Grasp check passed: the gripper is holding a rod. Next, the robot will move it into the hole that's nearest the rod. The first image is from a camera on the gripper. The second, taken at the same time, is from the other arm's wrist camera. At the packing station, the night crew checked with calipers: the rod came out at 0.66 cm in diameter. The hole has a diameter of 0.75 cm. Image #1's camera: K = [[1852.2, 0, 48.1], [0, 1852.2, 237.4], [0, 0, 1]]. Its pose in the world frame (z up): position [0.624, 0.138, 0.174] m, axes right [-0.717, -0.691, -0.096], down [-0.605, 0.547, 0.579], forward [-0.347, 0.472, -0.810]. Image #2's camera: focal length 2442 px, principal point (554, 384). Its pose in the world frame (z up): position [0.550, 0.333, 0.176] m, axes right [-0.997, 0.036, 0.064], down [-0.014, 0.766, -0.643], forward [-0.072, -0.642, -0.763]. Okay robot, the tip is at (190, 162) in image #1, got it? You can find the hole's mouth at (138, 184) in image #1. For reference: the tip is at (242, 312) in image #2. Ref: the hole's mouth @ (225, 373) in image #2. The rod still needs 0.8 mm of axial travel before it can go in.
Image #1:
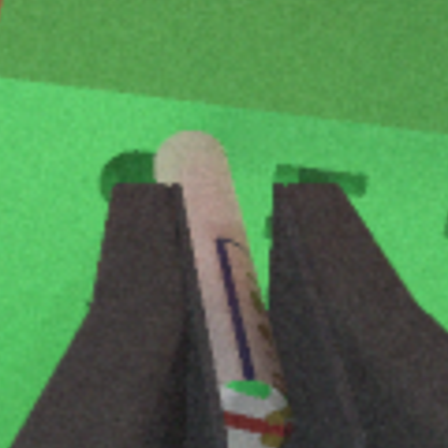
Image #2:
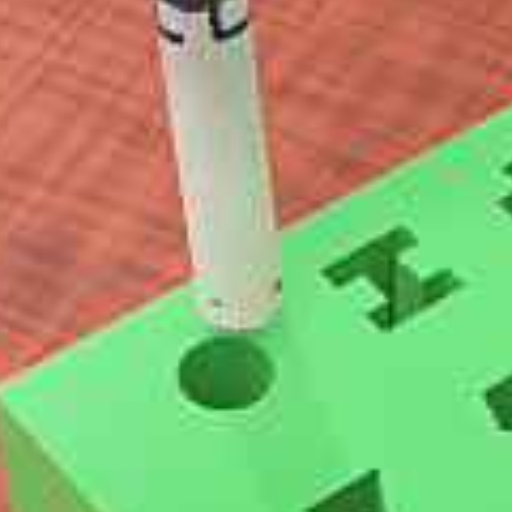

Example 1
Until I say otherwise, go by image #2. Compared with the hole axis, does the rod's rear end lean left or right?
Left
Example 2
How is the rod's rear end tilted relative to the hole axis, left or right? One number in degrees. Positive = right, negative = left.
-4
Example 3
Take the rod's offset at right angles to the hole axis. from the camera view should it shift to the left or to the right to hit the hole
to the left
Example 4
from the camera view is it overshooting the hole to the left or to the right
to the right
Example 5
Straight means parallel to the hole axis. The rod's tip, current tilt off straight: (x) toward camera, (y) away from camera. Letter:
x
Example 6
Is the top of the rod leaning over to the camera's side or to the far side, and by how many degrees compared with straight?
To the far side, 13 degrees.
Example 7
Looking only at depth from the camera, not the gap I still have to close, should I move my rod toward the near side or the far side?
Toward the near side.
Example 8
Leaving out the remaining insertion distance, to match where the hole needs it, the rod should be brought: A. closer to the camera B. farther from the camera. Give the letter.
A
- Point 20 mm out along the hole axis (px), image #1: (125, 316)
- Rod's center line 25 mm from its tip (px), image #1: (212, 272)
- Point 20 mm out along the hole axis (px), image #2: (215, 191)
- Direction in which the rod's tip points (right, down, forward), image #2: [0.03, 0.80, 0.60]
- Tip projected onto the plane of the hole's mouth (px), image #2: (243, 319)
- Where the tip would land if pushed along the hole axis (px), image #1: (190, 157)
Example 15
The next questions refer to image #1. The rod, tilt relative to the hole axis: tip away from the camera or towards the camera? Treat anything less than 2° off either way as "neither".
Away
